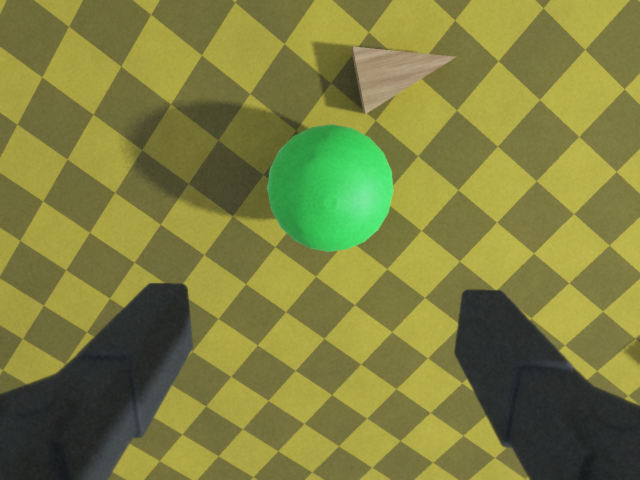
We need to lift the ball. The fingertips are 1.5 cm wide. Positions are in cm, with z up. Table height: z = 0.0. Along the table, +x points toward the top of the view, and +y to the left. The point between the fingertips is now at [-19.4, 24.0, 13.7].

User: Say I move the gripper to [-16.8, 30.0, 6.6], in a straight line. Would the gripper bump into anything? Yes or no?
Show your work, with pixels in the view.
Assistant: Path of the gripper's tip: [323, 320] to [172, 171]
Height above the table: 13.7 cm to 6.6 cm
Nothing is in the way.
Answer: No
